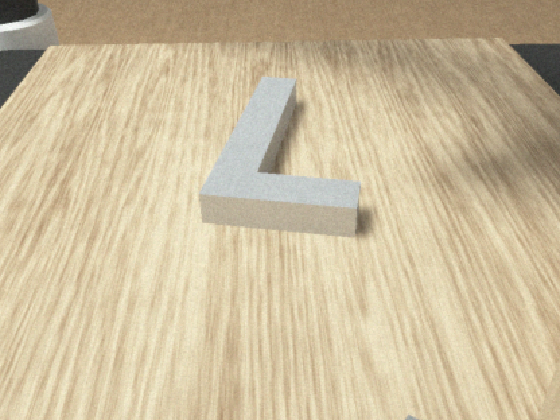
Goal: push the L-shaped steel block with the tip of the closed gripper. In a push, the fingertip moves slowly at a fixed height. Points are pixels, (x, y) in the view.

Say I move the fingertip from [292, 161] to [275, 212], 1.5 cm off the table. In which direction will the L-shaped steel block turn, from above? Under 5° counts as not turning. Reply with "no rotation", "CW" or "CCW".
CW
